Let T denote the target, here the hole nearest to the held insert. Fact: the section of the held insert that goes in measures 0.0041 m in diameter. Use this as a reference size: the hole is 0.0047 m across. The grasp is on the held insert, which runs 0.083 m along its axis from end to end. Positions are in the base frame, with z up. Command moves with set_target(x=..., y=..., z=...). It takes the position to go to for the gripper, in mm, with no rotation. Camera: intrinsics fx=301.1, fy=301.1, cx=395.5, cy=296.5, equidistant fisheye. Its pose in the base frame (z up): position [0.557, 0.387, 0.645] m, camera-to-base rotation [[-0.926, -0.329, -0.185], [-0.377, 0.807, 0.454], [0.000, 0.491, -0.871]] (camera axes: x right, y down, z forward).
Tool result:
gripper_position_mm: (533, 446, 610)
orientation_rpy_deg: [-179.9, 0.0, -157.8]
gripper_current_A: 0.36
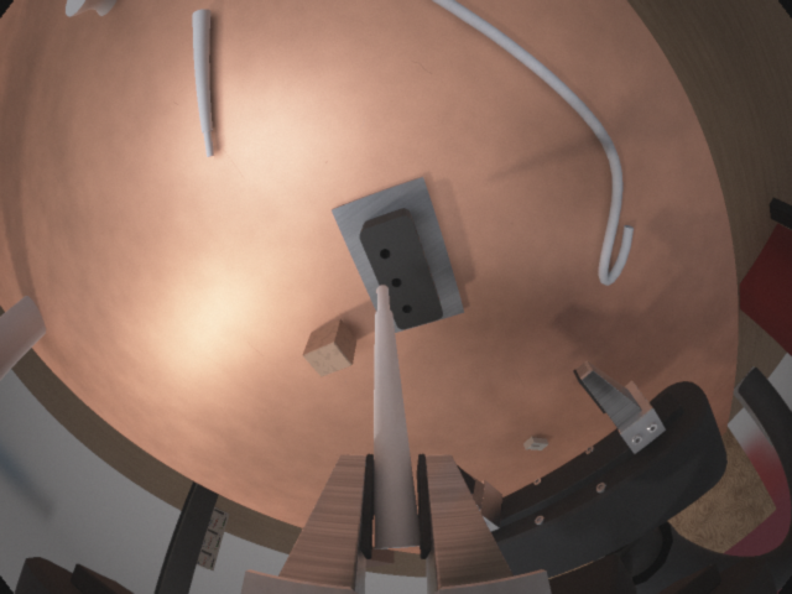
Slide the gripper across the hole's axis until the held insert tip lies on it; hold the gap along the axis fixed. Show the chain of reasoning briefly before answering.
Now at (533, 446, 610)
Move by (1, -3, 0)
x: 533 + 1 = 534
y: 446 - 3 = 443
z: 610 + 0 = 610
Final answer: set_target(x=534, y=443, z=610)
